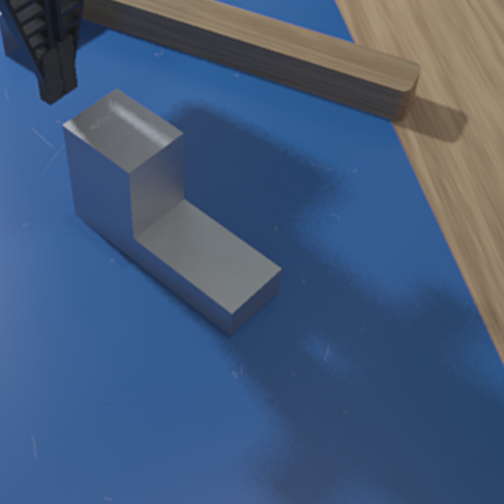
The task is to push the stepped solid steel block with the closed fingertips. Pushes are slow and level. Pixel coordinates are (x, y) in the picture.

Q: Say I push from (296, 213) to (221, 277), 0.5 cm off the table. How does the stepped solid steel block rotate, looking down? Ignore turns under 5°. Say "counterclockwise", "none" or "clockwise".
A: clockwise
